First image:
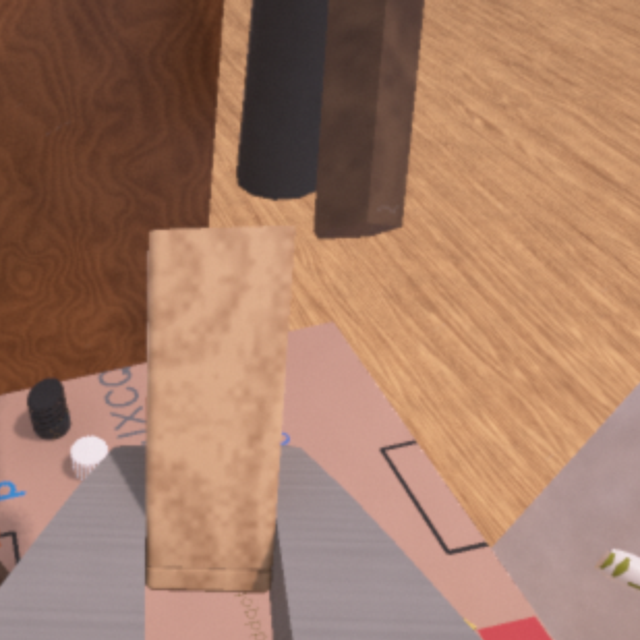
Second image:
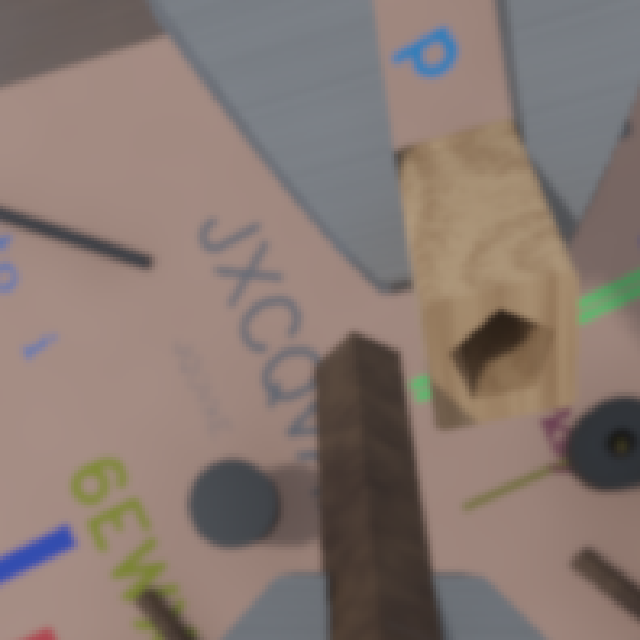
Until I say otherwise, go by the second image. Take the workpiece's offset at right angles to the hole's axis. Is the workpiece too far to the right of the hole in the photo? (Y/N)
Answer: N
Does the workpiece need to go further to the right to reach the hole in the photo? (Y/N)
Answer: Y
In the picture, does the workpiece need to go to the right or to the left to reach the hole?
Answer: It needs to go to the right.
